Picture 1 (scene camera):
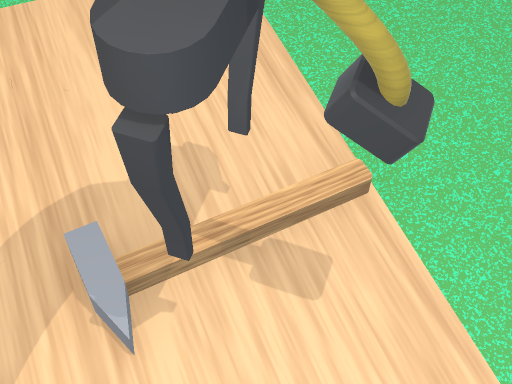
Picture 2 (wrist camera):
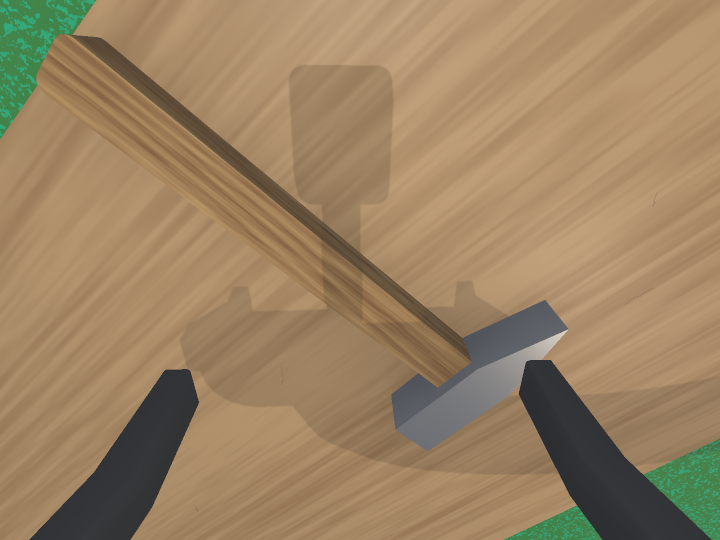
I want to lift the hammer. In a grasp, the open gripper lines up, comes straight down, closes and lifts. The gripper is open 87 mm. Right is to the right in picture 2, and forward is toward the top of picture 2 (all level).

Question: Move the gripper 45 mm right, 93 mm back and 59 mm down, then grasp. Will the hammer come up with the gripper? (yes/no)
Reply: no
